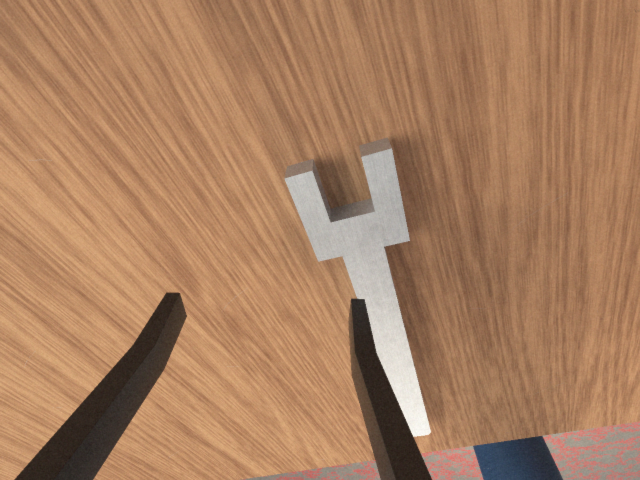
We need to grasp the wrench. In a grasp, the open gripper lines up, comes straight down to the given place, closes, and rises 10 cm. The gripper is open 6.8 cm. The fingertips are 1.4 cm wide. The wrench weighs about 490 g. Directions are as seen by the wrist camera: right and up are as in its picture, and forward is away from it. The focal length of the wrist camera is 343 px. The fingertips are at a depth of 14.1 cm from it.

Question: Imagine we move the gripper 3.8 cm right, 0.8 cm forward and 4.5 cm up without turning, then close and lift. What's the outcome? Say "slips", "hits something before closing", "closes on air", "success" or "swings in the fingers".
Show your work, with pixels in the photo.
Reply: Open fingertips: (277, 197) and (434, 202)
Their height above the table: 0.7 cm
Way in: clear.
The fingers overlap it by 0.4 cm from their tips.
Width at the pads: 5.0 cm
Once gripped, the pads press on it about 20° from head-on.
Weight: about 490 g
Center of mass: (386, 325), 8.7 cm horizontally from the middle of where it's gripped
That's more twist than the pads can resist.
Answer: swings in the fingers

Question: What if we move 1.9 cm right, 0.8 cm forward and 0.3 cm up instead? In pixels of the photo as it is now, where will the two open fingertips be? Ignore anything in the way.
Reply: (235, 295) and (392, 300)

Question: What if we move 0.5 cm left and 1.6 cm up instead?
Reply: (171, 265) and (337, 271)

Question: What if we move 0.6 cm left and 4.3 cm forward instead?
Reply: (204, 289) and (331, 294)

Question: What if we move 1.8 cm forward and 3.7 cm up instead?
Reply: (198, 216) and (345, 221)

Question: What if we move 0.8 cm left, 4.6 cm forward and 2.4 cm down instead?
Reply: (201, 333) and (326, 337)

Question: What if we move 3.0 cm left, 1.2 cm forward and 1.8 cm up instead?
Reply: (127, 258) and (280, 263)

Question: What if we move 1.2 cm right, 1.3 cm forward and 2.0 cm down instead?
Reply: (221, 344) and (372, 349)

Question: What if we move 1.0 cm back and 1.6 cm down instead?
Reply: (172, 353) and (351, 359)
